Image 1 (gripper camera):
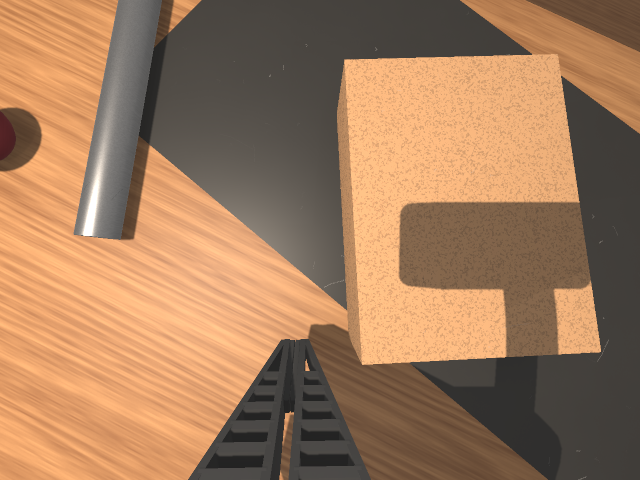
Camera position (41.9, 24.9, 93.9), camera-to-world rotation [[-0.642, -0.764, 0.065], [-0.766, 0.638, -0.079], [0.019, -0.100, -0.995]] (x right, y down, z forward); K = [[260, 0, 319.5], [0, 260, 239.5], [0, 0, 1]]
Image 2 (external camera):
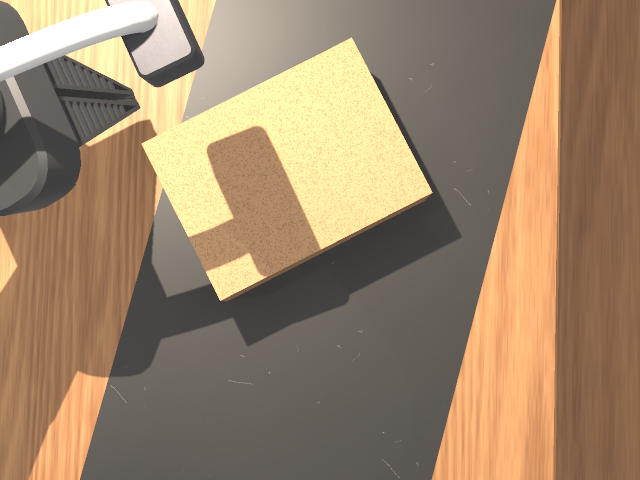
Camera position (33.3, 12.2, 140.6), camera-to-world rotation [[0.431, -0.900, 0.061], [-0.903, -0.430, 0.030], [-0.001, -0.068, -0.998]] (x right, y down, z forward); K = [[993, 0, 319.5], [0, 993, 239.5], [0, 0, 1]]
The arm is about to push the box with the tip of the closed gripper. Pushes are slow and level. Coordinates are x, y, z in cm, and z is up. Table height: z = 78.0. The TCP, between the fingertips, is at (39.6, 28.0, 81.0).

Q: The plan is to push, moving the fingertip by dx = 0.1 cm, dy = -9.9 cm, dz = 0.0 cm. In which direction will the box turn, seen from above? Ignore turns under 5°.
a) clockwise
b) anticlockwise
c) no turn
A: b

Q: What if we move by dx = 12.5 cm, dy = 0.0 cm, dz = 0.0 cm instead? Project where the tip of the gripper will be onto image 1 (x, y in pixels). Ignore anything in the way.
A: (139, 152)

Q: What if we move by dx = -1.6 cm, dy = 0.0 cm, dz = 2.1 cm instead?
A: (316, 393)

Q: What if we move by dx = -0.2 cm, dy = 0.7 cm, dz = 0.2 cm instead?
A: (285, 359)

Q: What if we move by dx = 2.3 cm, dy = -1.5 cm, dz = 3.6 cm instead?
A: (279, 297)

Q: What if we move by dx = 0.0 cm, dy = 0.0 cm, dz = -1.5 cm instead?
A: (297, 336)
